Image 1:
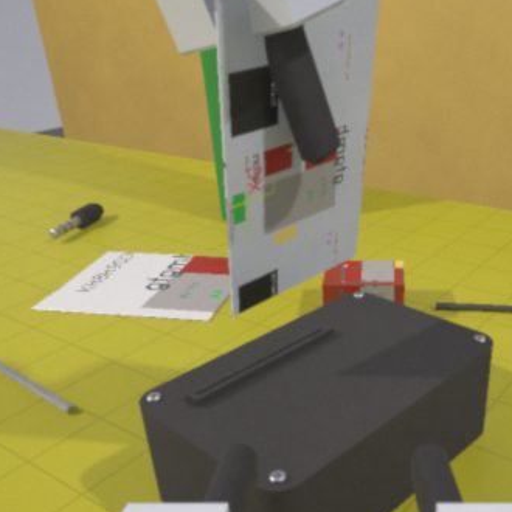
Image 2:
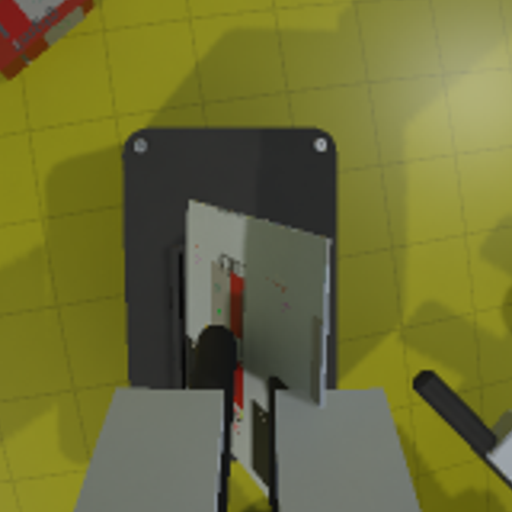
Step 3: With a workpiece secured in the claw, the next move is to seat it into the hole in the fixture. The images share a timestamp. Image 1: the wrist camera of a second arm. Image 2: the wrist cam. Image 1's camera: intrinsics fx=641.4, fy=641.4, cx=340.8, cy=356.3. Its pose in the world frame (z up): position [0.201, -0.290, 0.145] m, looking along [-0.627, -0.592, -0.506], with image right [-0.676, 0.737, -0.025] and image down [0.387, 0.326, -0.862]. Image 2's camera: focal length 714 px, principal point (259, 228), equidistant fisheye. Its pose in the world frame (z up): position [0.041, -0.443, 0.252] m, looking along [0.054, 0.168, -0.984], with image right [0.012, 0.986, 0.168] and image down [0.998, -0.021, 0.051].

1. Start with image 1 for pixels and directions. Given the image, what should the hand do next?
Swing the workpiece's rear end 4° to the left and 10° away from the viewer, pivoting on its tip. Move the workpiece 13 mm to the left and 10 mm toward the viewer. Then push it straight in.
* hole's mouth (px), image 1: (265, 358)
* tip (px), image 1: (298, 283)
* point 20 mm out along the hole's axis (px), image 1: (259, 302)
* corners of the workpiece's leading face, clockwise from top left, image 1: (235, 314), (351, 256), (353, 257), (237, 315)
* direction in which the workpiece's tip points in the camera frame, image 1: [-0.06, 0.77, 0.64]
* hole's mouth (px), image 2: (182, 342)
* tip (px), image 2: (188, 300)
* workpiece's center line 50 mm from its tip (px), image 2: (248, 349)
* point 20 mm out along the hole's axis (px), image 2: (187, 357)
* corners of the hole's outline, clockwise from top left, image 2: (178, 256), (182, 256), (187, 424), (183, 425)
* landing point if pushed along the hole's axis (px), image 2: (183, 289)
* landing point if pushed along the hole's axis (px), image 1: (302, 340)
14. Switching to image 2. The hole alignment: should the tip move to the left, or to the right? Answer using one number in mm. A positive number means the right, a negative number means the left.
-1
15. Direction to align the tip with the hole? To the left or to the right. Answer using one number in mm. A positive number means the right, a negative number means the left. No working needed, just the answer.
-1
